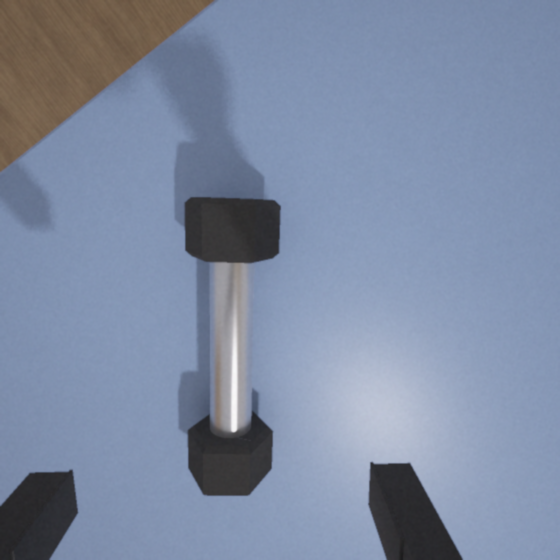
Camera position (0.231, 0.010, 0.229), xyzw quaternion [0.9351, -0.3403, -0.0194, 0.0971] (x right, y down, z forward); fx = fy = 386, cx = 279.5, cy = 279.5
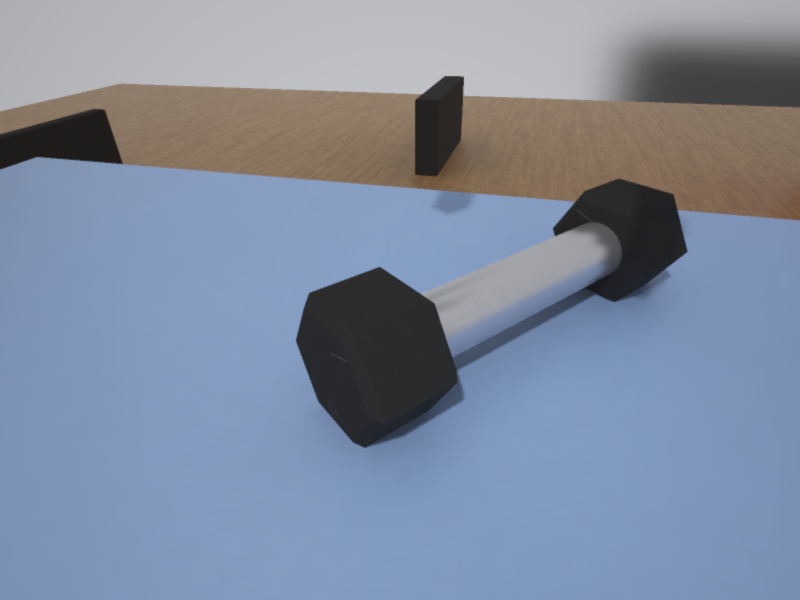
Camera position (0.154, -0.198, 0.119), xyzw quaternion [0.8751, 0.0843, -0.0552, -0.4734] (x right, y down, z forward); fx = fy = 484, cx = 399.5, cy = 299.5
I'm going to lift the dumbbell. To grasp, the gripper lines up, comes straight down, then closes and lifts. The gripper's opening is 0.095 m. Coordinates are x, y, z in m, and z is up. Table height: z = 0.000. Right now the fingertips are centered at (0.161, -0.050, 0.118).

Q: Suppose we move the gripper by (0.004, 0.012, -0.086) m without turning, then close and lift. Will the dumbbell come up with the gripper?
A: No.
